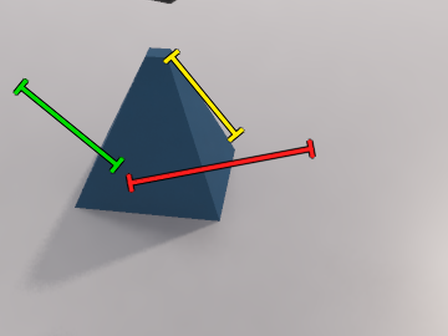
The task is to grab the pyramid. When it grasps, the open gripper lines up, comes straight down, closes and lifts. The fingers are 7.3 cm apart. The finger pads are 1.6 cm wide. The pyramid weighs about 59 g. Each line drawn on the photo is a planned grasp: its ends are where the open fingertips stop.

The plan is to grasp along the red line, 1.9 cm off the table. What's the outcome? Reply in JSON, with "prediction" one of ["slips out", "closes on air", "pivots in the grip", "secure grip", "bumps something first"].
{"prediction": "slips out"}
